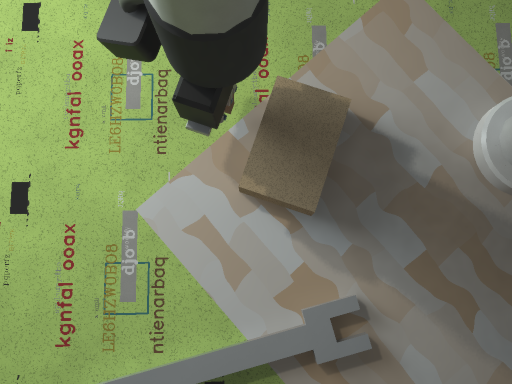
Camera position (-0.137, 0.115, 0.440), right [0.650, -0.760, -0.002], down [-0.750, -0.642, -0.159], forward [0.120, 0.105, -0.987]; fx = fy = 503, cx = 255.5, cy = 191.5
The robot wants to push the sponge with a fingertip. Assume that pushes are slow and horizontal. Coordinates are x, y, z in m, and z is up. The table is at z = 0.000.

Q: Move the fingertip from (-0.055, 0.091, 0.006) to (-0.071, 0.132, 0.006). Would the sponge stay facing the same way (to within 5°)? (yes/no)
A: no
